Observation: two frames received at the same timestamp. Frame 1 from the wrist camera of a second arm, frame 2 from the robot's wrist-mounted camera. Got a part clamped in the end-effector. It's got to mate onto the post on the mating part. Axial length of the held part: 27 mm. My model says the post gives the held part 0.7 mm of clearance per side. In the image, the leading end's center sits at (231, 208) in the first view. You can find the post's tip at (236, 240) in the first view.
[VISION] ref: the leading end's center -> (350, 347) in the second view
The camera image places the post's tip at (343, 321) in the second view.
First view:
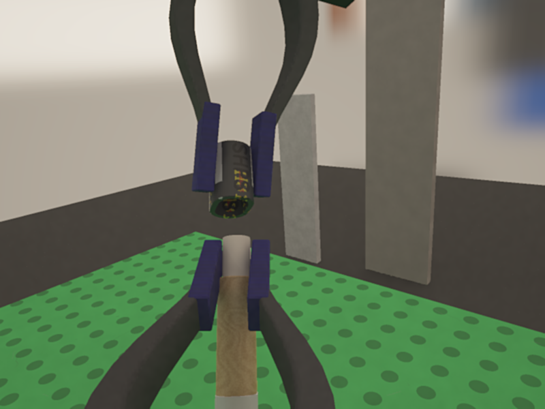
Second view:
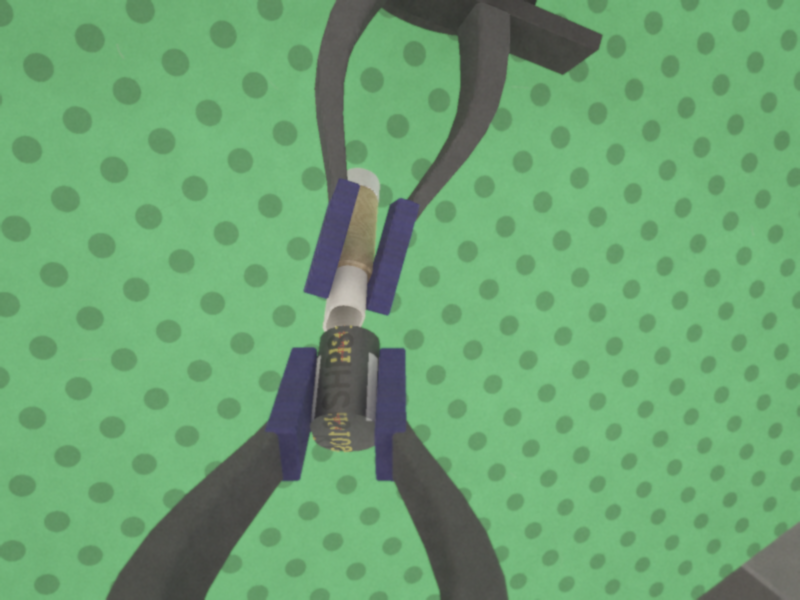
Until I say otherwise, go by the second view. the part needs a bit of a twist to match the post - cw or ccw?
cw

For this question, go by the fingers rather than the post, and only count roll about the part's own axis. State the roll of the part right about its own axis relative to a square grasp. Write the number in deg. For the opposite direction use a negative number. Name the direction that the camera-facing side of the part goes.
0

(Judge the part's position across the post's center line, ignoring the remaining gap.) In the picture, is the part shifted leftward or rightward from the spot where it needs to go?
It's shifted rightward.

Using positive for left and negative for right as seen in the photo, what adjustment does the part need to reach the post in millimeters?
+2.8 mm

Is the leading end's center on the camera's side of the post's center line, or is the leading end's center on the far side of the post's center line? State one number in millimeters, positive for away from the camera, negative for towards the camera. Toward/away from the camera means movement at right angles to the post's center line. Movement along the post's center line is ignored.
-3.6

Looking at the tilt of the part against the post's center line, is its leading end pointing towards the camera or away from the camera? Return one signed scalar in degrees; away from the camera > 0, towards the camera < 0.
-6

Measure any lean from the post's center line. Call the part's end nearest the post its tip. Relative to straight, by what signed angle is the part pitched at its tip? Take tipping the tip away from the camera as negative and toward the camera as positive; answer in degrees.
+6°

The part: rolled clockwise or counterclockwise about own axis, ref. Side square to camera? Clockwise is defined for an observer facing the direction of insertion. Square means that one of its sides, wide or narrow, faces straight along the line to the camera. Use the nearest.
counterclockwise
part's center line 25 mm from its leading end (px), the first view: (229, 157)
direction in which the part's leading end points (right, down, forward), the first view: [0.07, 0.90, -0.42]
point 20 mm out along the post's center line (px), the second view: (338, 374)
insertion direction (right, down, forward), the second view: [0.01, -0.72, 0.70]
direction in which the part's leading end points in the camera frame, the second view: [0.00, -0.78, 0.62]
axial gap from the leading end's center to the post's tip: 13.0 mm
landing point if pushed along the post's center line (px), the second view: (353, 314)
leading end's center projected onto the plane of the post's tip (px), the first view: (231, 238)
